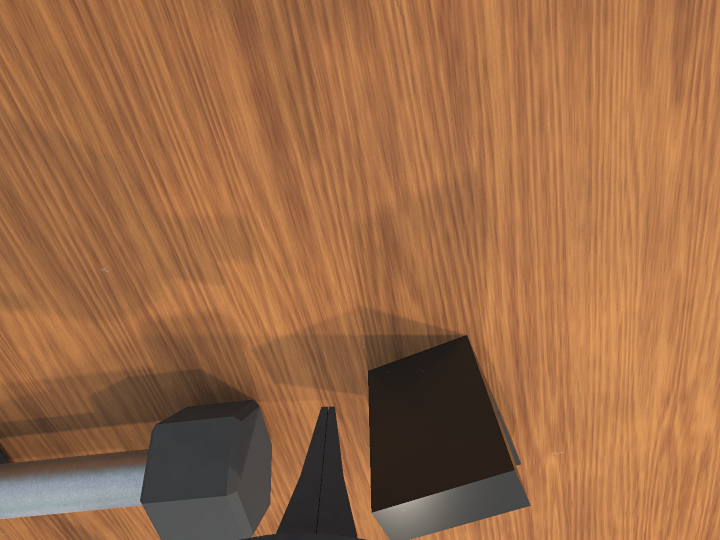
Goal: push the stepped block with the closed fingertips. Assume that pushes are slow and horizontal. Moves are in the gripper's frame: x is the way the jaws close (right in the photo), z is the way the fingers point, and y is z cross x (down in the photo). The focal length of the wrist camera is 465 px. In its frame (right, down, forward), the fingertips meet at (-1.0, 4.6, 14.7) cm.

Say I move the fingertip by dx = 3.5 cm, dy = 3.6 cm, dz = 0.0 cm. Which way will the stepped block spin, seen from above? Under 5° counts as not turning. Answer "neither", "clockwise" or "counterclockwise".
neither

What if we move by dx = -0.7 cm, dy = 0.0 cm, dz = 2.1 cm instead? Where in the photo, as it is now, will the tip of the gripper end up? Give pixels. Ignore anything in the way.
(312, 371)

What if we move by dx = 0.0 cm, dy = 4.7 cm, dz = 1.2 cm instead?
(334, 482)

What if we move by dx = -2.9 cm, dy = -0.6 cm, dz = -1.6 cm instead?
(221, 441)

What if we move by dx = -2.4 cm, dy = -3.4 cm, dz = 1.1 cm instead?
(248, 304)

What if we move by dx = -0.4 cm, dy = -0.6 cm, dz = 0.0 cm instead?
(316, 398)

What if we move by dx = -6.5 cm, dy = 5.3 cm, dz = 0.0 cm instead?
(156, 522)

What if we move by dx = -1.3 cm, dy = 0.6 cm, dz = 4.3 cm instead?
(304, 347)
